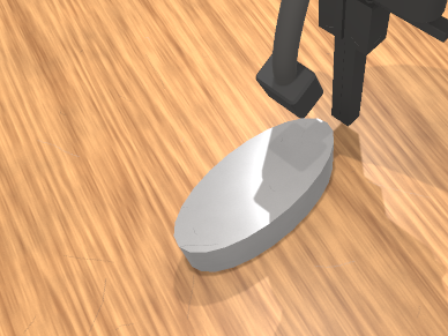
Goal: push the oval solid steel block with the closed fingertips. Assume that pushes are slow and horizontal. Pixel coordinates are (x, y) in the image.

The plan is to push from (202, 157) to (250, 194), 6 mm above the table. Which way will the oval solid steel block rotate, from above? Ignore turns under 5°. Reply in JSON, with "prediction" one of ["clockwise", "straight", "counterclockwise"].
{"prediction": "straight"}

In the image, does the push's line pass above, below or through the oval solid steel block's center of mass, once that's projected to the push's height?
Through it

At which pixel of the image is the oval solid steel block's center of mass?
(260, 193)

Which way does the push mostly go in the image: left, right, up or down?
right
